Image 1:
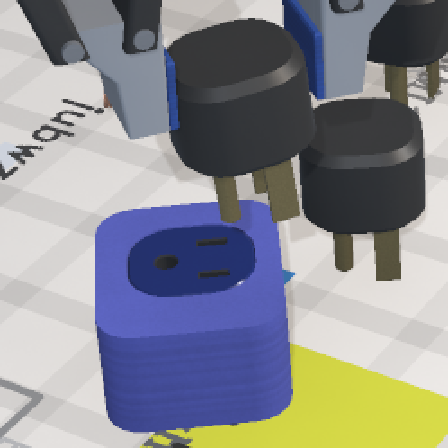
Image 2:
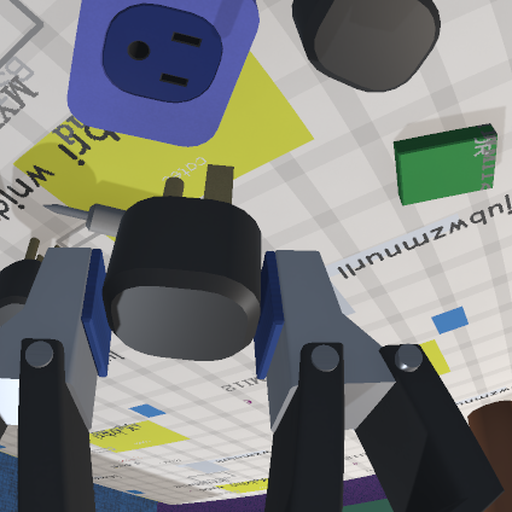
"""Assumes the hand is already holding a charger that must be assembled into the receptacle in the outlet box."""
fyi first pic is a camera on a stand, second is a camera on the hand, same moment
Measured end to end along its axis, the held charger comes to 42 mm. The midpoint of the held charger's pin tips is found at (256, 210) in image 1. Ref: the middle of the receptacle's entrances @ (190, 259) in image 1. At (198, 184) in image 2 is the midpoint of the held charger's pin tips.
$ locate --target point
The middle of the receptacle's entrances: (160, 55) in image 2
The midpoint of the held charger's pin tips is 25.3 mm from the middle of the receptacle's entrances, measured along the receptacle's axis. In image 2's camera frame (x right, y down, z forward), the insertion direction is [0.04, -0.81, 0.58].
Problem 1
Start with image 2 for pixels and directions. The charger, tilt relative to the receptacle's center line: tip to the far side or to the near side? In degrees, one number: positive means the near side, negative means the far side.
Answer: -1
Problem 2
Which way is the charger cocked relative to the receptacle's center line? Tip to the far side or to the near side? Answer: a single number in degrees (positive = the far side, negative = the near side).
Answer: 1
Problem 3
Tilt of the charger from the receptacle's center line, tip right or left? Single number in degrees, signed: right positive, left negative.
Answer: 4
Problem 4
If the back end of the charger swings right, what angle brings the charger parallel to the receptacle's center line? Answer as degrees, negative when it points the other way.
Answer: 4
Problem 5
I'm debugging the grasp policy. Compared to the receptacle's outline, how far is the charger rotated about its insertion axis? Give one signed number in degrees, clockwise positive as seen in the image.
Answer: -15°
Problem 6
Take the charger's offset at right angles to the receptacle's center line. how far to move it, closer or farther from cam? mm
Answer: closer, 21.9 mm
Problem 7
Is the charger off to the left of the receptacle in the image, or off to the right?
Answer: It's off to the right.
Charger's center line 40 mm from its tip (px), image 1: (230, 60)
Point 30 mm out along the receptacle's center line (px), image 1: (180, 153)
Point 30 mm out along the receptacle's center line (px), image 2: (150, 119)
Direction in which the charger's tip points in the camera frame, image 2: [0.11, -0.80, 0.59]
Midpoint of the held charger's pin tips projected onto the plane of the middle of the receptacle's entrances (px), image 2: (200, 126)
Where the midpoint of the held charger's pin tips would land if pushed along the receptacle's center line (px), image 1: (263, 301)
